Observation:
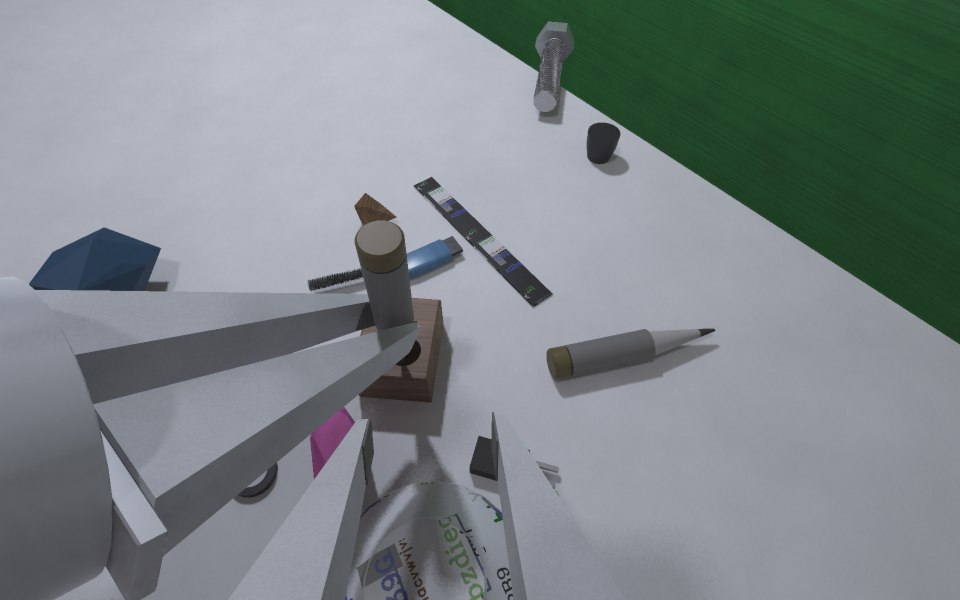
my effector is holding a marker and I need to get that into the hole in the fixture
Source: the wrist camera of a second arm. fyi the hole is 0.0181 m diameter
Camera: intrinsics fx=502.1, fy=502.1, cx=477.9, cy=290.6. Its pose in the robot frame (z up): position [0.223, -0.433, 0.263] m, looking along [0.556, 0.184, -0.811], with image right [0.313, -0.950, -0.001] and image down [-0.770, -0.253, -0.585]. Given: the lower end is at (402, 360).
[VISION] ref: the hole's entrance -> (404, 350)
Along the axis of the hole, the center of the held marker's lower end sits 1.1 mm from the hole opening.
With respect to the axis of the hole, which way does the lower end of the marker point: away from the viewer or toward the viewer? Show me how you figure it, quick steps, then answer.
If it were straight, the marker would be seen about 29° from end-on
It's seen about 26° from end-on
Its back end leans 29 - 26 = 3° toward the viewer, so its lower end points away from the viewer
Final answer: Away
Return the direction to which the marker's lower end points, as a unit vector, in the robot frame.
[0.03, 0.06, -1.00]
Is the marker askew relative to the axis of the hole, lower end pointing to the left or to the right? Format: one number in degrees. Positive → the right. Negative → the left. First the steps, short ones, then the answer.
Lower end at (402, 360)
50 mm back along its center line: (393, 311)
If it were straight, that would be at (388, 306)
The difference has a component of 3.8 px to the right
At about 2.3 px/mm, that's 3.8 / 2.3 = 1.7 mm
Its back end leans asin(1.7 / 50) = 2° that way, so its lower end points to the left
Final answer: -2
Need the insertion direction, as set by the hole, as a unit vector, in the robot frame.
[0.00, 0.00, -1.00]
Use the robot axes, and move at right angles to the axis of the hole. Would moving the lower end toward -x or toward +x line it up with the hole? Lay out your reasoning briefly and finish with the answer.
Move to the right ≈ 2.2 mm, along [0.58, -0.81, 0.00]
Move away from the viewer ≈ 5.9 mm, along [0.81, 0.58, 0.00]
x: 2.2 × 0.58 + 5.9 × 0.81 = 6.1 mm
Final answer: +x
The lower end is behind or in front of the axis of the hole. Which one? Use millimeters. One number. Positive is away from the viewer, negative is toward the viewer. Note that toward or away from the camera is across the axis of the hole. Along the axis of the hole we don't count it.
-5.9
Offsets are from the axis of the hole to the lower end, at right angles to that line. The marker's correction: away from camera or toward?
Away from the camera.
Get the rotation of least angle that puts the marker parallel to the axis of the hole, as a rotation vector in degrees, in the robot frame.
[-3, 2, 0]
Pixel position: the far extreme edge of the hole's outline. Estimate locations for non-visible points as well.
(400, 336)
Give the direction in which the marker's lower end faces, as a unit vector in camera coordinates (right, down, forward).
[-0.05, 0.55, 0.84]
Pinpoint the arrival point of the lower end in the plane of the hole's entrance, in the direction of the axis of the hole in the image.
(402, 361)
